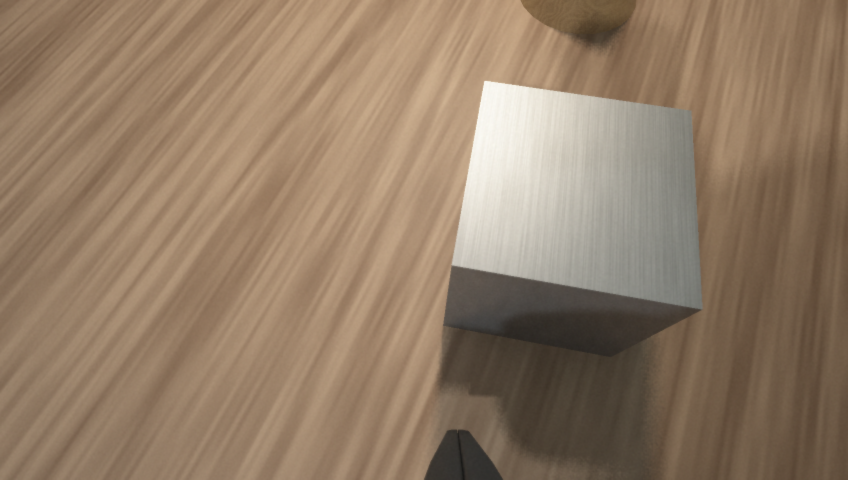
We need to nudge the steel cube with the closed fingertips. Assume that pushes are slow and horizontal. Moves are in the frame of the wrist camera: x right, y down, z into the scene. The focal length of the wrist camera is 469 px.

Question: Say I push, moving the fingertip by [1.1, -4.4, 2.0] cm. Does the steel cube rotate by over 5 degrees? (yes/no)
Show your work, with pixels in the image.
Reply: The push goes from [457, 435] to [485, 285].
In the image, it goes mostly up.
The center of mass is at [552, 230]. Projected to the push's height, it's at [546, 241].
The push's line passes left of the center of mass.
Pushing up, left of the center of mass, turns it clockwise.
Answer: yes
